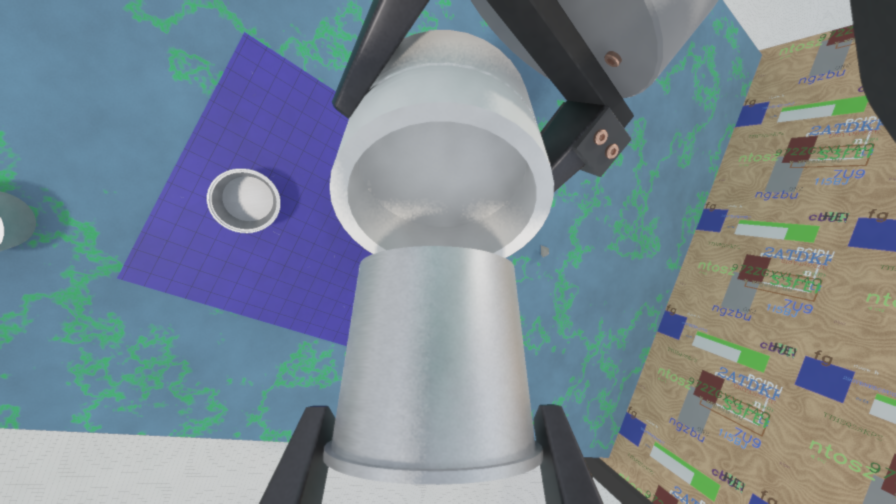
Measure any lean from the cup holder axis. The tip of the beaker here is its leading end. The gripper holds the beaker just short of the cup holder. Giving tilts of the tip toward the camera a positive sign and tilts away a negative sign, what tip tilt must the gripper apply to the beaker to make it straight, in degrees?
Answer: -22°
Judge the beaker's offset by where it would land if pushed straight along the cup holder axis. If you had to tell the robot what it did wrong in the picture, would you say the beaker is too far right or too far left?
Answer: I'd say it's too far left.
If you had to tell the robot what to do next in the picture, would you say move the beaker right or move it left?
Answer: I'd say move it right.
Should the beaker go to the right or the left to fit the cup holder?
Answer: It should go to the right.
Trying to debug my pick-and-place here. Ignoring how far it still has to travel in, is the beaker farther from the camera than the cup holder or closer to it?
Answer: Farther
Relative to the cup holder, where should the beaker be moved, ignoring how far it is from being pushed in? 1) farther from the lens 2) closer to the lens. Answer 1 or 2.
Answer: 2
